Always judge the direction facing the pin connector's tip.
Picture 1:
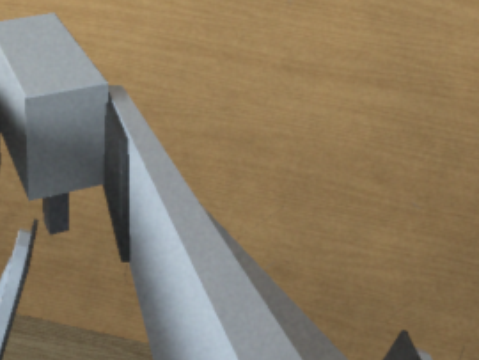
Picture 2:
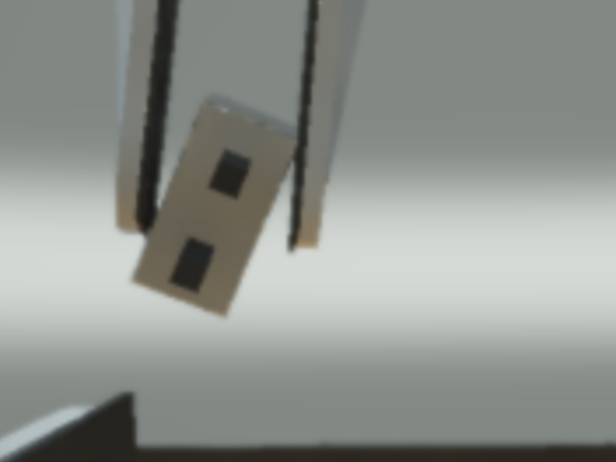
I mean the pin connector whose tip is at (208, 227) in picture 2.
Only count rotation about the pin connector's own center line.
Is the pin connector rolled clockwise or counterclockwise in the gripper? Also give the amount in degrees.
clockwise, 17°
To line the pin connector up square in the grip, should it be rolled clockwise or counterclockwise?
counterclockwise
